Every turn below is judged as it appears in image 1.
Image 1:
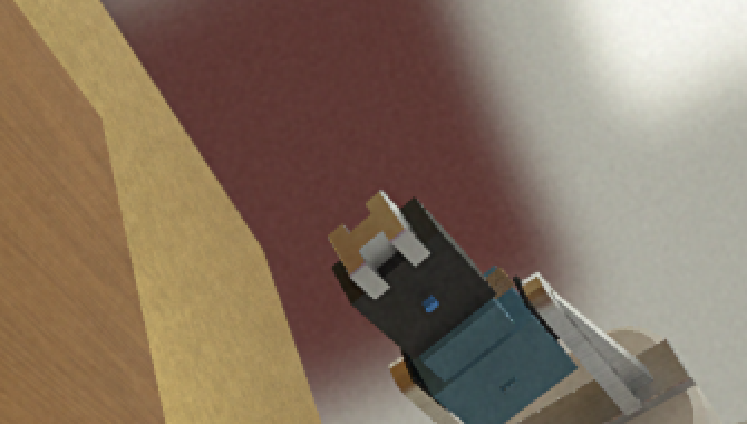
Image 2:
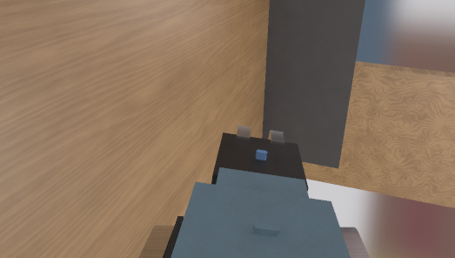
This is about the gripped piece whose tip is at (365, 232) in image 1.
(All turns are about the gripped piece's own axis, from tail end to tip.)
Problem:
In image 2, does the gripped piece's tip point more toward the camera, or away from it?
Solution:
away

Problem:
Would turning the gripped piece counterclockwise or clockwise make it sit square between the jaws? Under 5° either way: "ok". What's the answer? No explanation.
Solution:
clockwise
